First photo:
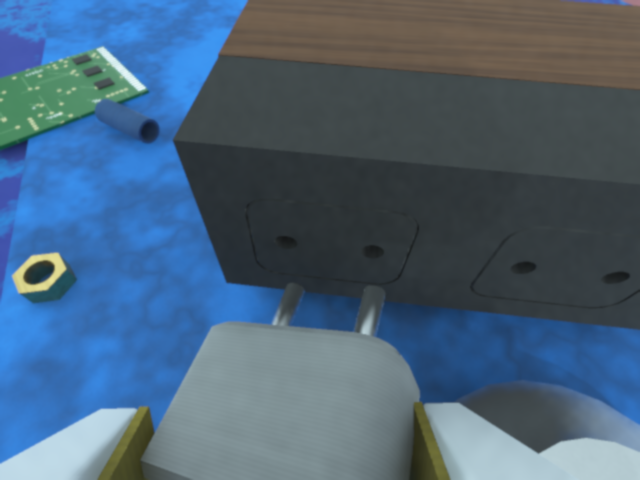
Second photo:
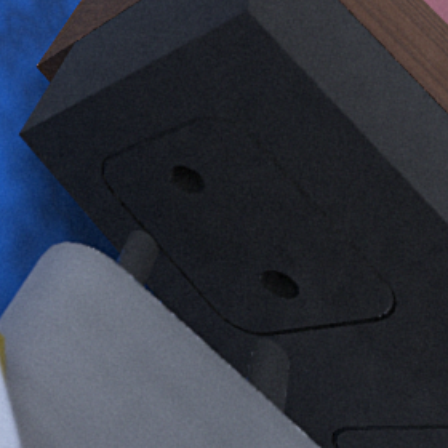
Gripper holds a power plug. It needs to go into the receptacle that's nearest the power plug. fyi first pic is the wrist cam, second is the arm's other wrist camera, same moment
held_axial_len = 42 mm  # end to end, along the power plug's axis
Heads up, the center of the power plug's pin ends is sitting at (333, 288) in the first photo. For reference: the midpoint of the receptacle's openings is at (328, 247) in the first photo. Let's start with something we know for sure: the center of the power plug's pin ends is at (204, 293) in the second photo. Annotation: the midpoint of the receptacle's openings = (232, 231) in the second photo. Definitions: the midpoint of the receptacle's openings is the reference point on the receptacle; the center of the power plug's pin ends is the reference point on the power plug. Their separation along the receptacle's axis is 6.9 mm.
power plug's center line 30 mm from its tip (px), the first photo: (286, 433)
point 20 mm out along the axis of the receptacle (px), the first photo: (318, 334)
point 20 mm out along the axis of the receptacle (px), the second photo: (212, 382)
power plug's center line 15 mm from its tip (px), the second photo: (174, 394)
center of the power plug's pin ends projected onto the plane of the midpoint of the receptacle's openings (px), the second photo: (211, 250)
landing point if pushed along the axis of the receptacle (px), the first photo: (336, 261)
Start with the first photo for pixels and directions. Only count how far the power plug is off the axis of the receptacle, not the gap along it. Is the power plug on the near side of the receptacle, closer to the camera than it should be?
No
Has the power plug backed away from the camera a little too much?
Yes
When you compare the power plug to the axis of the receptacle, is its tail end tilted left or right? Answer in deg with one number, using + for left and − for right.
+10
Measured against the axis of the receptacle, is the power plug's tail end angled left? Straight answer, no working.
yes
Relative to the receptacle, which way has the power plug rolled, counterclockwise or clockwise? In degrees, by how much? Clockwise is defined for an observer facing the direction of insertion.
counterclockwise, 24°
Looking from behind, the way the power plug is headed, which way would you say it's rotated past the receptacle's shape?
Counterclockwise.
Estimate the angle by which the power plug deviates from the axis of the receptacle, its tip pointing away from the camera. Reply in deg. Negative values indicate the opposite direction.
+3
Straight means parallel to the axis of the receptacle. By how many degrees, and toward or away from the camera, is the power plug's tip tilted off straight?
3 degrees, away from the camera.
